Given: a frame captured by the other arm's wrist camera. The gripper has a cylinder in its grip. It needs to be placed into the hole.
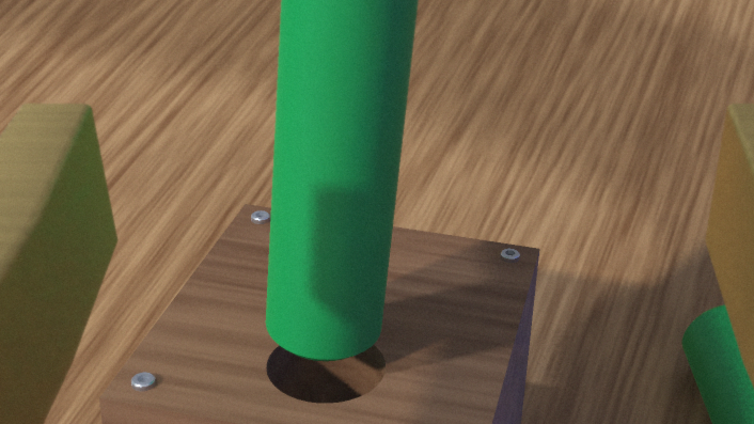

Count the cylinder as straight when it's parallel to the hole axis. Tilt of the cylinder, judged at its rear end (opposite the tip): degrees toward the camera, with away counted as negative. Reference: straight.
1.9°
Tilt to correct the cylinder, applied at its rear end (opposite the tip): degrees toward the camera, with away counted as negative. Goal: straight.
-1.9°
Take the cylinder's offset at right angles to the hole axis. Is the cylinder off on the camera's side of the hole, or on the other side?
the other side
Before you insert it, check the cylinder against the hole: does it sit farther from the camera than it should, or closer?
Farther
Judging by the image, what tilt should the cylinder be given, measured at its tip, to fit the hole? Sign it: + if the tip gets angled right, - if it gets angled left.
3.6°
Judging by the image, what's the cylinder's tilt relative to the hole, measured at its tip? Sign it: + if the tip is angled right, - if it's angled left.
-3.6°
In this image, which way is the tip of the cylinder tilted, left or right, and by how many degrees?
Left, 3.6 degrees
